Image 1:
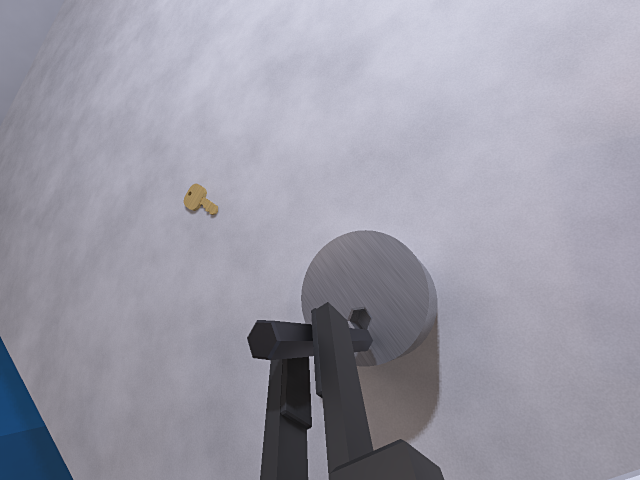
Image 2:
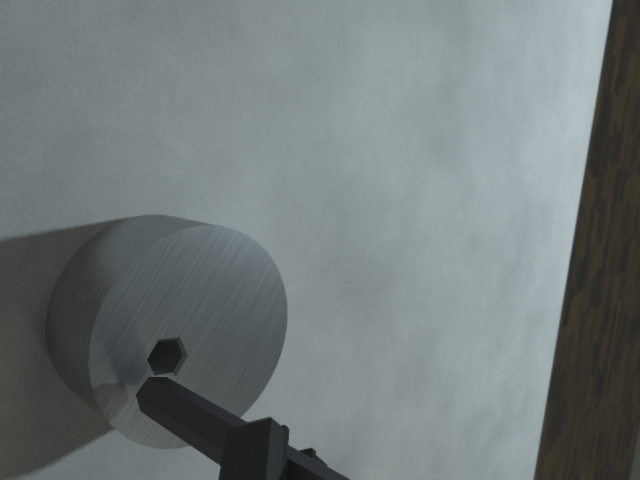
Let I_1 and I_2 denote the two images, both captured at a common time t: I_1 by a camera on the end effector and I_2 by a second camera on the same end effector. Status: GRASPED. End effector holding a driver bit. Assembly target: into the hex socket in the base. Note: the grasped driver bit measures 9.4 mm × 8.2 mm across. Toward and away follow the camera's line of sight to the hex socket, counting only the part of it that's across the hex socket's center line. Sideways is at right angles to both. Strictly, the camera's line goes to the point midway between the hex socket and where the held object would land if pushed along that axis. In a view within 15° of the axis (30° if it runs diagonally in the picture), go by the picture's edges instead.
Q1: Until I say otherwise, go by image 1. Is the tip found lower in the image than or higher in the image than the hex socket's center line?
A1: Lower
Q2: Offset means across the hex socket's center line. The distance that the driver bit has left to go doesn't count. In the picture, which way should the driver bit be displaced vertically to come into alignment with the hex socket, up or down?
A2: Up
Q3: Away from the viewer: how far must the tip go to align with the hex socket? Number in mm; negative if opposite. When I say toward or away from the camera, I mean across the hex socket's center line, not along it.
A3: 2.8
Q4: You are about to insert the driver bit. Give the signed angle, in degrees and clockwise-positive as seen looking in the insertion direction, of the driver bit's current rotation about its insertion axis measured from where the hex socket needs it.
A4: +8.7°
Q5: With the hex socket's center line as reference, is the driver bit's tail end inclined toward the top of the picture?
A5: Yes
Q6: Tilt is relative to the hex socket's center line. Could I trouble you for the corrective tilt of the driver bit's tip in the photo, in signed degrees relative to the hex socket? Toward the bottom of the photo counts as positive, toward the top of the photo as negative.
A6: -2.1°
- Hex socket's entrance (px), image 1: (359, 319)
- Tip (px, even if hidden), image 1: (362, 339)
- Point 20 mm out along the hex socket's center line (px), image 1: (341, 318)
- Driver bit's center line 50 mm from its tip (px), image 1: (299, 339)
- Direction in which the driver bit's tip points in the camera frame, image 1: [0.45, 0.29, 0.84]
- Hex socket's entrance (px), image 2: (167, 358)
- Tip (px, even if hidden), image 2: (152, 393)
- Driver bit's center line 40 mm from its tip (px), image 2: (262, 460)
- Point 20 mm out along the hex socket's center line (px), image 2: (211, 384)
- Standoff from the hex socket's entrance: 5.5 mm
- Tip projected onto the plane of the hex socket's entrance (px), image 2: (141, 385)
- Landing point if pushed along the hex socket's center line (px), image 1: (366, 339)
